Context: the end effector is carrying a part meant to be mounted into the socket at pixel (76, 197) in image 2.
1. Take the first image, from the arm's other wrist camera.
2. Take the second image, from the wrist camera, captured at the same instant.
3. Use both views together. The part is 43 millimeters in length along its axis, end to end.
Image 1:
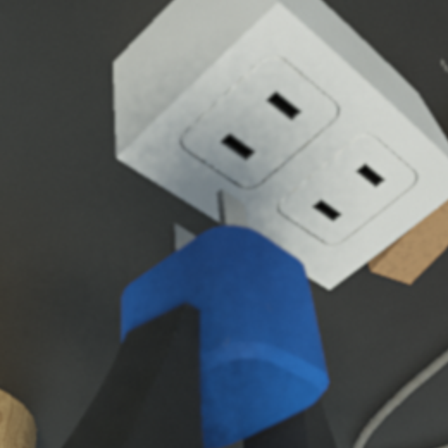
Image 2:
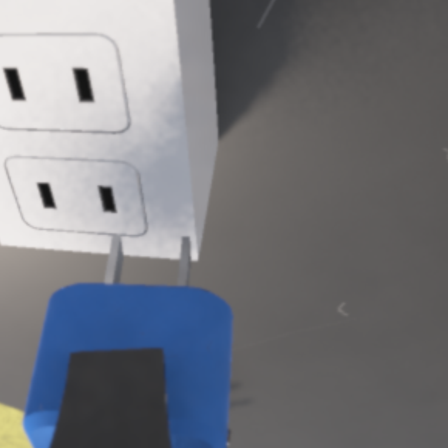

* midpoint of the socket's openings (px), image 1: [260, 126]
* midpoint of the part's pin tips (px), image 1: [206, 214]
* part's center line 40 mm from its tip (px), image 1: [223, 394]
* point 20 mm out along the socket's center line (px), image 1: [281, 193]
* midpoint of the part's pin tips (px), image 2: [152, 244]
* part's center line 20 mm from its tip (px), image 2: [140, 336]
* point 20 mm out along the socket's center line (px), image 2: [50, 277]
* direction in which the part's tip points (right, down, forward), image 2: [0.12, -0.73, 0.67]
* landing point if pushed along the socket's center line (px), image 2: [161, 203]
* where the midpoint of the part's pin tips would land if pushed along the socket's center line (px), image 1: [200, 179]
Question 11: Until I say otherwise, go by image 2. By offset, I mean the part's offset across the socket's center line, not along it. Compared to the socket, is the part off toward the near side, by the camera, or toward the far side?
Toward the near side, 5 mm.
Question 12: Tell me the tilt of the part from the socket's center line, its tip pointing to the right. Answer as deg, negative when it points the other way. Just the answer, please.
-4.4
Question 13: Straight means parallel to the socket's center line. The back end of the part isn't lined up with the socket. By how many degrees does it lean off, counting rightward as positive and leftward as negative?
+4.4°
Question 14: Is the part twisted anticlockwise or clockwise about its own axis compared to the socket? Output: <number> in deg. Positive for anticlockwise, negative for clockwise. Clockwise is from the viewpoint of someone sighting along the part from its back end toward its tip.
-1.7
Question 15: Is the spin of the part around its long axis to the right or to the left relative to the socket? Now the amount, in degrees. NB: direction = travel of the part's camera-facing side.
right, 1.7 deg
